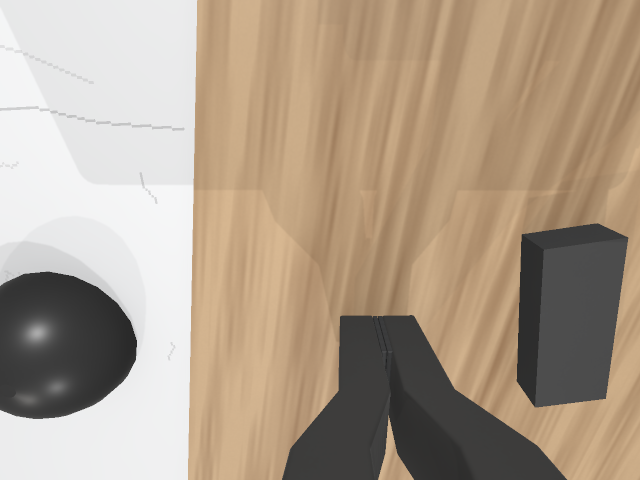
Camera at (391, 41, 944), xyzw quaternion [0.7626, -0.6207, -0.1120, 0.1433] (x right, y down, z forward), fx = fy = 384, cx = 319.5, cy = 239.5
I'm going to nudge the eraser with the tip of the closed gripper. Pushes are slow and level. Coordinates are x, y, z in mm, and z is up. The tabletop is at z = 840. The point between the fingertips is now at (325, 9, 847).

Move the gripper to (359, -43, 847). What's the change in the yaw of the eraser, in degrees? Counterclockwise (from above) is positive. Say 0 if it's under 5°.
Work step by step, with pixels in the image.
The push goes from (375, 344) to (584, 276).
In the image, it goes mostly right.
The center of mass is at (564, 319).
The push's line passes above the center of mass.
Pushing right, above the center of mass, turns it clockwise.
Answer: -27

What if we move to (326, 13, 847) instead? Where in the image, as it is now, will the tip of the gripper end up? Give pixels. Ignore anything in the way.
(365, 340)

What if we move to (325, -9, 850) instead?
(434, 359)

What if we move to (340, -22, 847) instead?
(490, 318)
